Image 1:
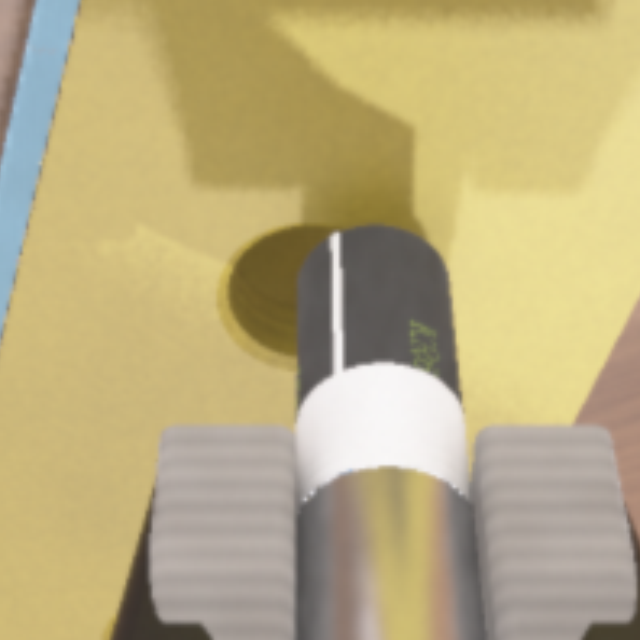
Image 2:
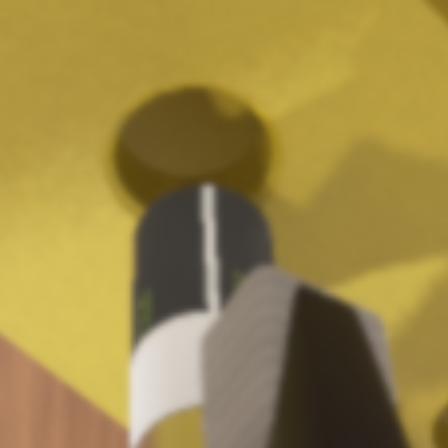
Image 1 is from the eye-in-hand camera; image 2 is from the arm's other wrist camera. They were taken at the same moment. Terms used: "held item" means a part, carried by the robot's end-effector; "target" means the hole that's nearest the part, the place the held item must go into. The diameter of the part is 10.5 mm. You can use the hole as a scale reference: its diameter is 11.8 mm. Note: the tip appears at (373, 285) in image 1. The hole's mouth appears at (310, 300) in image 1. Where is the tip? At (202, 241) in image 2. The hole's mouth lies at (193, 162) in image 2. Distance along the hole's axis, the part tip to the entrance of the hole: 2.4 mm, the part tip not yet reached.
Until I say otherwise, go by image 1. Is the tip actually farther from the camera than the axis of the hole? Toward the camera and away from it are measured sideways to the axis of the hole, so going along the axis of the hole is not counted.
no

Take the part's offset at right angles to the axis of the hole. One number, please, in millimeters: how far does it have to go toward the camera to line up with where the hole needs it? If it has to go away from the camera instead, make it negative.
-3.1 mm

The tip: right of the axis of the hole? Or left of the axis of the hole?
right
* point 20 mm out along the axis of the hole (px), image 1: (307, 494)
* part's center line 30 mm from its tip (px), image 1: (388, 604)
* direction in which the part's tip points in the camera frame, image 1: [0.00, -0.66, 0.75]
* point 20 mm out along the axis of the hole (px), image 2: (202, 332)
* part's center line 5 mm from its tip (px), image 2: (204, 282)
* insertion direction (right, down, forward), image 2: [-0.01, -0.65, 0.76]
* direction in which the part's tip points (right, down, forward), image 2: [0.00, -0.66, 0.75]
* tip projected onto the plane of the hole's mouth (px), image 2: (201, 222)
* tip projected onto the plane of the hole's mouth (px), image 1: (372, 264)
